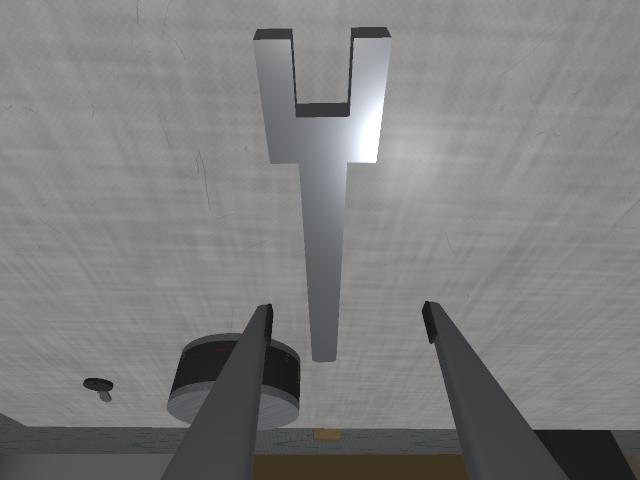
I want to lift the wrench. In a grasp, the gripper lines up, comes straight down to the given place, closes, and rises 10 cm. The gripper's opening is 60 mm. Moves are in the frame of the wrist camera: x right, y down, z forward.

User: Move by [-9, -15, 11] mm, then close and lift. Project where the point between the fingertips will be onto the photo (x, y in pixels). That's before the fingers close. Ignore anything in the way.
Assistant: [323, 266]

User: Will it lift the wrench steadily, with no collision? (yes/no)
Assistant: no

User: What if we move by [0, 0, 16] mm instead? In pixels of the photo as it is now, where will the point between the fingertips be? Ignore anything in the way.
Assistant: [344, 300]
